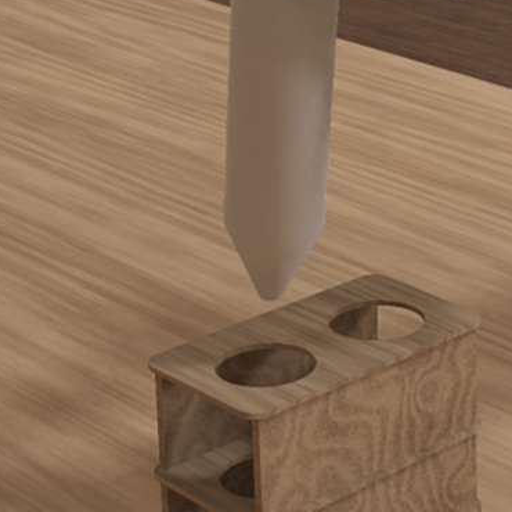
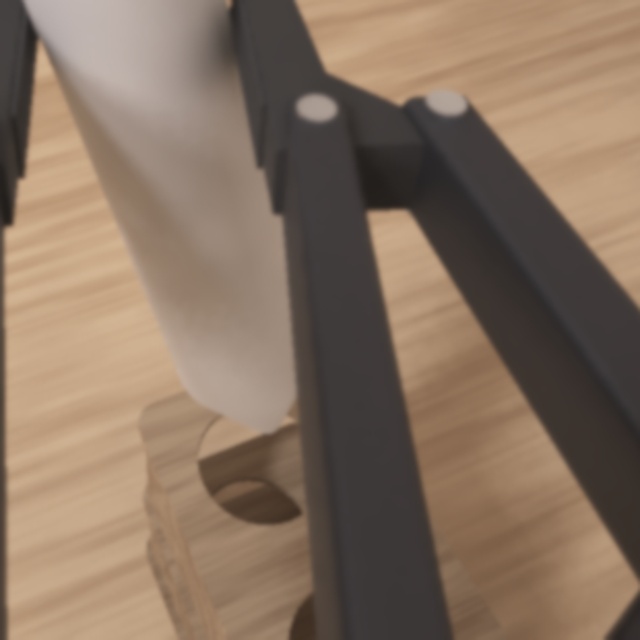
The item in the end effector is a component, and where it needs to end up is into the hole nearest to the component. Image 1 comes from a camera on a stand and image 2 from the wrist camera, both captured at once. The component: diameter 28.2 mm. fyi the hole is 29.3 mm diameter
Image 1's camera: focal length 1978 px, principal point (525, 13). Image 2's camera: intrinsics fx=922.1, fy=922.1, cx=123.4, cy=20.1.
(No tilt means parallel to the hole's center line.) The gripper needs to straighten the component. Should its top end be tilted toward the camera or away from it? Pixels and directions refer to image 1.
away

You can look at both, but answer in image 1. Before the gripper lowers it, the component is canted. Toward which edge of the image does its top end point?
Right

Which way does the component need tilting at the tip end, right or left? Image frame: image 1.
Right

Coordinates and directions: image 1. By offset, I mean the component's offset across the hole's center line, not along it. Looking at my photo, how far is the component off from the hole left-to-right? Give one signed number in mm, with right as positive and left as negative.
+2.2 mm

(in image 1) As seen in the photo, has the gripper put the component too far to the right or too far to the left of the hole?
It has put it too far to the right.

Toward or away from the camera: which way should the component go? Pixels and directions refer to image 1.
Toward the camera
